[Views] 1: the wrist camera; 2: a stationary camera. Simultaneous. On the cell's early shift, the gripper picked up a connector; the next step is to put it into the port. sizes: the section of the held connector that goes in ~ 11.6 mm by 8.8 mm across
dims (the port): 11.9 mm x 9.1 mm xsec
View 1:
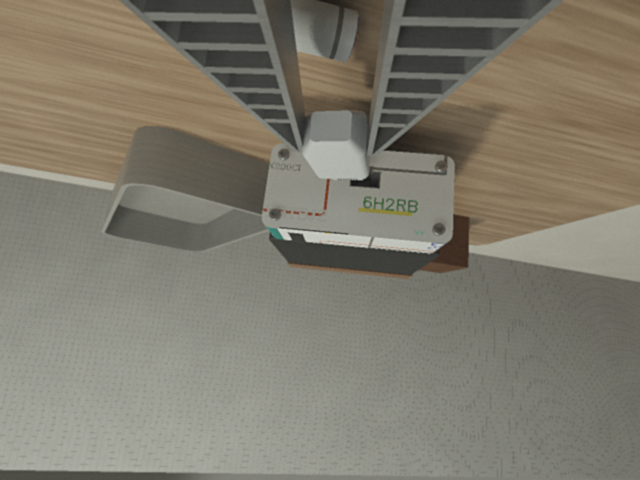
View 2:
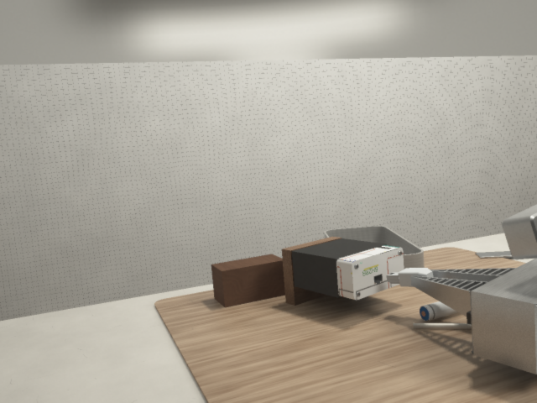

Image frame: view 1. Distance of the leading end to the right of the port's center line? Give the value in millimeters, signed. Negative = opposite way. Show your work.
Leading end at (348, 171), port at (365, 179)
Gap along the axis ≈ 8.6 mm
Pushed straight in, it lands at (347, 180)
Its miss has a component of 17.2 px left
Scale that way ≈ 2.43 px/mm
Offset = 17.2 / 2.43 = 7.1 mm
So: -7.1

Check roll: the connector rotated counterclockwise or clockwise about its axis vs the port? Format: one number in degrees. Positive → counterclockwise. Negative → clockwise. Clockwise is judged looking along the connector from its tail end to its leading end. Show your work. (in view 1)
Across its leading end, its midline runs from (333, 171) to (363, 171)
Matched to the port, that would run from (333, 171) to (363, 172)
So it's rolled about 2° counterclockwise
So: 2

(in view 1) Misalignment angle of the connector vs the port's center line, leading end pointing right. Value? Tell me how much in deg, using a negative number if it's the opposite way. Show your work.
Leading end at (348, 171)
30 mm back along its center line: (337, 143)
If it were straight, that would be at (350, 132)
The difference has a component of 11.8 px left
At about 3.24 px/mm, that's 11.8 / 3.24 = 3.6 mm
Its tail end leans asin(3.6 / 30) = 7° that way, so its leading end points right
So: 7

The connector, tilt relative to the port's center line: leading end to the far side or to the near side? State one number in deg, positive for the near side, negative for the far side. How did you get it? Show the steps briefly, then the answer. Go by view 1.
Leading end at (348, 171)
30 mm back along its center line: (337, 143)
If it were straight, that would be at (350, 132)
The difference has a component of 11.5 px to the near side
At about 2.96 px/mm, that's 11.5 / 2.96 = 3.9 mm
Its tail end leans asin(3.9 / 30) = 7° that way, so its leading end points to the far side
So: -7

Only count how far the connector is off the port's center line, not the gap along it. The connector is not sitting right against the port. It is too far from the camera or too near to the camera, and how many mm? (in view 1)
Too near to the camera, by 1.3 mm.

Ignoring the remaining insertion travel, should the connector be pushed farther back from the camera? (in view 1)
Yes.

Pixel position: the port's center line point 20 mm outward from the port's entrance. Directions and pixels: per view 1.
(369, 157)

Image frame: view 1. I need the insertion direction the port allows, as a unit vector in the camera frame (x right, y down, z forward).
[0.05, 0.23, 0.97]

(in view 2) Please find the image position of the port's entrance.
(378, 278)

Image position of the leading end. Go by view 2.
(389, 277)

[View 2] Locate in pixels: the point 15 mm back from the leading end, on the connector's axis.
(403, 277)

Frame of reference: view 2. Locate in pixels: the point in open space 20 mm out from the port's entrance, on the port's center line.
(394, 282)

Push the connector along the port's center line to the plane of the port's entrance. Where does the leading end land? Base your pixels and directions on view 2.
(382, 275)
